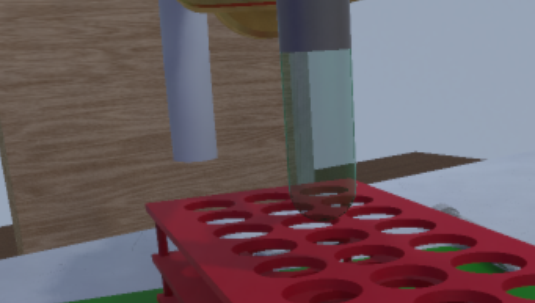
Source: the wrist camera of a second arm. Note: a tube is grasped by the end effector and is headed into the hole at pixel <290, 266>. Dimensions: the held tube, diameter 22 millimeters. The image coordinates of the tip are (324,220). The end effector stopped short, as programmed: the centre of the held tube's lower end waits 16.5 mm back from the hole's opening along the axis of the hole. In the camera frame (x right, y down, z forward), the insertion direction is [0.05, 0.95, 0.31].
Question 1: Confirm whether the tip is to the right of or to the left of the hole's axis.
right
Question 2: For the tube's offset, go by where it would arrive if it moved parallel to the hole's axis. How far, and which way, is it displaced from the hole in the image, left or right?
12 mm right
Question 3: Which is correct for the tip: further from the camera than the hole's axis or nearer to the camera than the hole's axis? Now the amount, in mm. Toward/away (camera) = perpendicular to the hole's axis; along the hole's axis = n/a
nearer, 4 mm
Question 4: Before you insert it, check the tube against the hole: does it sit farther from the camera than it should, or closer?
Closer
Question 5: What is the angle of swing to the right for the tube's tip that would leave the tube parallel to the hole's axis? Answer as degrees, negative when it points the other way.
0
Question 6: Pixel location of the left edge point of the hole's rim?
(253,269)
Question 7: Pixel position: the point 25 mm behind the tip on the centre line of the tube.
(320,143)
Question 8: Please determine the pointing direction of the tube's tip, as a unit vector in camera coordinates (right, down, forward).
[0.05, 0.95, 0.31]
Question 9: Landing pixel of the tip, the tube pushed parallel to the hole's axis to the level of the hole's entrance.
(326,268)
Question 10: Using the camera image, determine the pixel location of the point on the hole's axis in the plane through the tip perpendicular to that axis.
(287,219)
